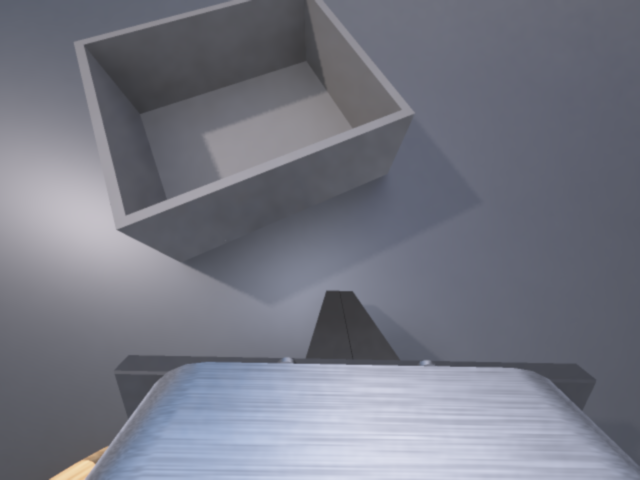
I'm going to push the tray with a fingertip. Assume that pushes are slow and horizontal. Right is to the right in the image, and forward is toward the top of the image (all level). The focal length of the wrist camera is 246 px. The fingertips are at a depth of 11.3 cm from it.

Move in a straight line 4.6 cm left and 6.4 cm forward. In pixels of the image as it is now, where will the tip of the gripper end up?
(252, 179)

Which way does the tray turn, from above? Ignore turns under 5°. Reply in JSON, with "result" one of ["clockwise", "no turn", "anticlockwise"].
{"result": "clockwise"}
